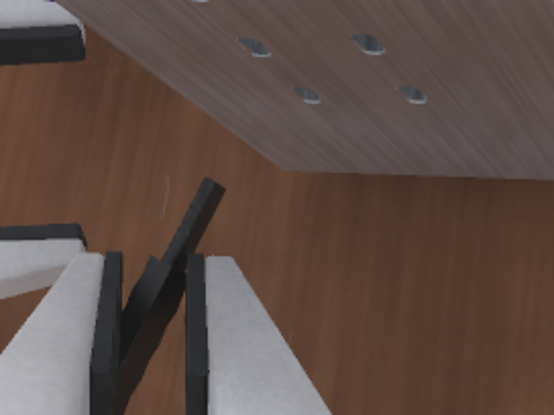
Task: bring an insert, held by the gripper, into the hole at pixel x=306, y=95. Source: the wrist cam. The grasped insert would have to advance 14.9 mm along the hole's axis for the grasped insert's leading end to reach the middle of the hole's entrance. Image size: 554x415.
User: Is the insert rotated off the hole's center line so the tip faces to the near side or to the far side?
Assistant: near side

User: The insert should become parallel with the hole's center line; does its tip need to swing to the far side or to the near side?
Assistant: far side

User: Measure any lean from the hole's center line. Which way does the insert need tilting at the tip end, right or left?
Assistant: Left

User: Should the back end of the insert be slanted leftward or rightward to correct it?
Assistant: It should be slanted rightward.

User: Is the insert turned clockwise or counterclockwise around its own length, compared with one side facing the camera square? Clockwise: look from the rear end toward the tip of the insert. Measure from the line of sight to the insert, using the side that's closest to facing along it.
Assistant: counterclockwise

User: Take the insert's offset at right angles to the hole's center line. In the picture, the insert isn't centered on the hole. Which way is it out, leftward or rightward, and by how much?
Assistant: Leftward, 9.3 mm

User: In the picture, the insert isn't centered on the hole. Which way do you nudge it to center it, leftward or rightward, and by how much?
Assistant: Rightward, 9.3 mm

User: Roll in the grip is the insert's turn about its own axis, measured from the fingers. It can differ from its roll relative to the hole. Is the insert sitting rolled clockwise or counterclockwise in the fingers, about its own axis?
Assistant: counterclockwise

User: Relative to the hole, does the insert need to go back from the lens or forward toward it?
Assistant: Back from the lens, 6.3 mm.

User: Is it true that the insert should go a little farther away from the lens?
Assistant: Yes
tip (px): [215, 182]
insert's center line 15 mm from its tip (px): [157, 295]
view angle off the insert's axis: 86 deg
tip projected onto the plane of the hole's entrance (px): [235, 67]
